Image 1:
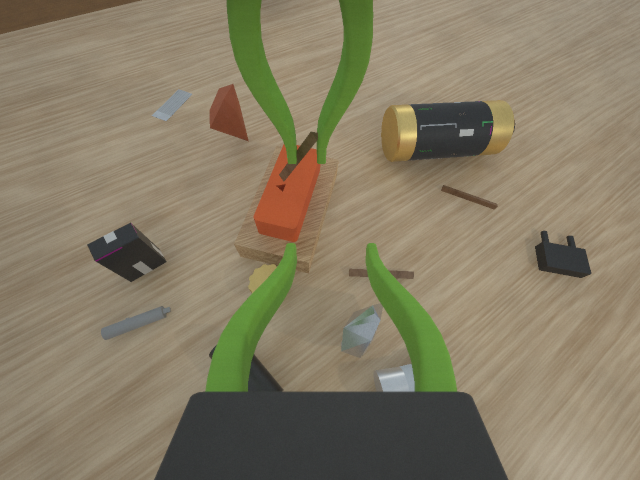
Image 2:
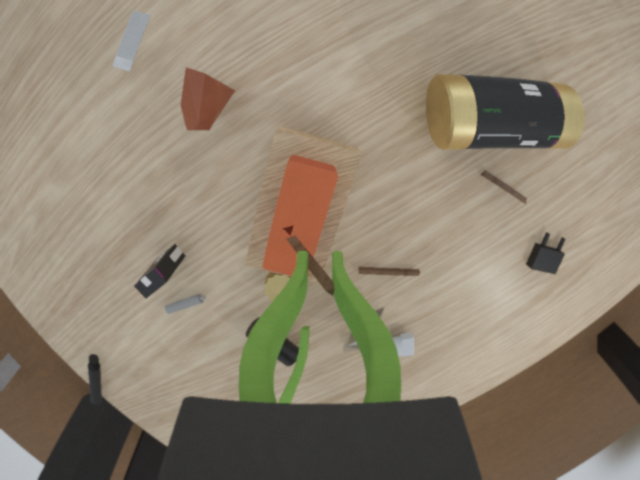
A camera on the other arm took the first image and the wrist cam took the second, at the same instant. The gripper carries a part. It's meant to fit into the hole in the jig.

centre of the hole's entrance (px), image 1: (281, 187)
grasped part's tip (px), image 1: (283, 177)
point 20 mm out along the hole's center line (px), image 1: (279, 172)
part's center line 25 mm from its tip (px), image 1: (294, 162)
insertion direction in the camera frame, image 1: [-0.07, 0.46, 0.89]
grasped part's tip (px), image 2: (291, 239)
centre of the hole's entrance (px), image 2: (288, 230)
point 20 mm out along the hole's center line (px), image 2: (286, 241)
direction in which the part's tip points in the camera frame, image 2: [-0.44, -0.48, 0.76]
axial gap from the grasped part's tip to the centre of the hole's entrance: 15 mm
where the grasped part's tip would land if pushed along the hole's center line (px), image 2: (292, 231)
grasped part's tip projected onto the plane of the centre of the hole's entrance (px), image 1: (284, 187)

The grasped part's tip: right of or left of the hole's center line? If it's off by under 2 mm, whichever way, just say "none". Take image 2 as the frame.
right

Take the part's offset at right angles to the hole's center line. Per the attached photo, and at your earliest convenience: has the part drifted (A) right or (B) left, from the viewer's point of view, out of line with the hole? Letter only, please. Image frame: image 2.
A

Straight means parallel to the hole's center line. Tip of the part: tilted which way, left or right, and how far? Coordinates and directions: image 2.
26° to the left

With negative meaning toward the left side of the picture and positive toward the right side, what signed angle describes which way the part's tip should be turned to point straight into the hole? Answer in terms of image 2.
+26°

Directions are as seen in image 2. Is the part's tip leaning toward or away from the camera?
It's leaning toward the camera.
